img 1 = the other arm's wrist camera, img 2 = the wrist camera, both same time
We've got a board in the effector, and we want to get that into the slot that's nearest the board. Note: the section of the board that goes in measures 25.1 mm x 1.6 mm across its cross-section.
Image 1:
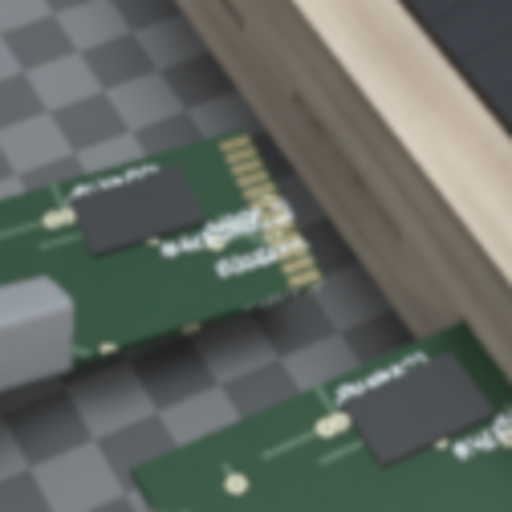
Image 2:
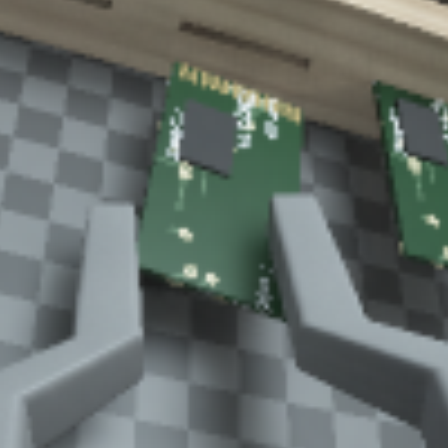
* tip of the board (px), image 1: (283, 205)
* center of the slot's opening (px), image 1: (345, 165)
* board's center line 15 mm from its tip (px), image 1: (166, 241)
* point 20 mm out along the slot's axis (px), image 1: (198, 224)
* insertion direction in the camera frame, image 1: [0.88, -0.31, 0.37]
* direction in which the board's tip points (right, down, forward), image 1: [0.92, -0.24, 0.29]
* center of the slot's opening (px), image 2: (246, 45)
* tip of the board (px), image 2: (238, 87)
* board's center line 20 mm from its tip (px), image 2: (228, 164)
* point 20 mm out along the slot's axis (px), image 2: (250, 120)
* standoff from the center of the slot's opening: 8 mm
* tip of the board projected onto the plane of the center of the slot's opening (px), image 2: (236, 58)
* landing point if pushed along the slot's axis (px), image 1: (342, 181)
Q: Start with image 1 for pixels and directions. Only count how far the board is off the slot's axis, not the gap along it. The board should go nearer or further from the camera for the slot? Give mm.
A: Nearer, 3 mm.
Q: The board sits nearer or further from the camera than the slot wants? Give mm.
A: Further, 3 mm.
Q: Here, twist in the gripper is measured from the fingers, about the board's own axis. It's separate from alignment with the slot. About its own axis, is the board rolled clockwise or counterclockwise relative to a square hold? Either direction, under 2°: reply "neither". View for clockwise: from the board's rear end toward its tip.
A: clockwise
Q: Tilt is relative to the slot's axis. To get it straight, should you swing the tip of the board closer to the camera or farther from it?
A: farther
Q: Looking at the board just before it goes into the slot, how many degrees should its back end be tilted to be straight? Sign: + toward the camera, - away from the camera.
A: +4°
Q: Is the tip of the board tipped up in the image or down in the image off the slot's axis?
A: down
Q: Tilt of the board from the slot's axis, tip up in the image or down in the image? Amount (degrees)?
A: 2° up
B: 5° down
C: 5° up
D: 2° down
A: B
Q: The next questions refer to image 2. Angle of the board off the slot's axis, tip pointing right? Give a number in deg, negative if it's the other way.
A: +6
